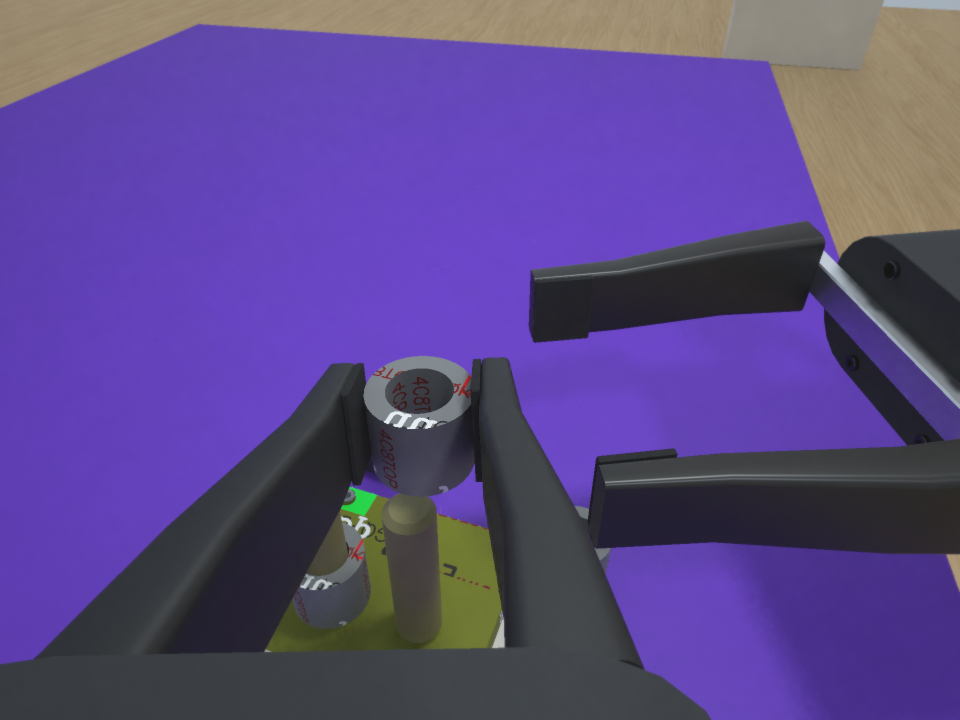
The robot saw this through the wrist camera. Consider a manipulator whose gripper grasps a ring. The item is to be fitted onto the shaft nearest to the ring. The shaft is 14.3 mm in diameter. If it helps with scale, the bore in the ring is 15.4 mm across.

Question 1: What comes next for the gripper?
Move the ring 5 mm left. Then slide it straight on.
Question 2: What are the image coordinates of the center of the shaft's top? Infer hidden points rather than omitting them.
(408, 507)
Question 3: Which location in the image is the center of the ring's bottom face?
(424, 457)
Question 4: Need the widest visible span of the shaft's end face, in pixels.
40 px
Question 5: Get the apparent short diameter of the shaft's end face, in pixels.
32 px
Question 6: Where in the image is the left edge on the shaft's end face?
(388, 509)
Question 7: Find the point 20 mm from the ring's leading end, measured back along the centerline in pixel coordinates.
(419, 395)
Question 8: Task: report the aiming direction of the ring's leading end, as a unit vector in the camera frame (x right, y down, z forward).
[0.00, 0.79, 0.62]
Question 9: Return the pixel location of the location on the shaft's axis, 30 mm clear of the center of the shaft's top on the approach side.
(400, 424)
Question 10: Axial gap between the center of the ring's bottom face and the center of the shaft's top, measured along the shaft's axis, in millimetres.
19 mm
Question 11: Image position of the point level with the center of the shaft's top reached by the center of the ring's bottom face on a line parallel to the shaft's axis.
(427, 507)
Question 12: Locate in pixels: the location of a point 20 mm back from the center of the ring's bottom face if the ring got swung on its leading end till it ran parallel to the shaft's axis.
(420, 396)
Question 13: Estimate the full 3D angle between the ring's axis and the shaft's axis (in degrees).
1 deg
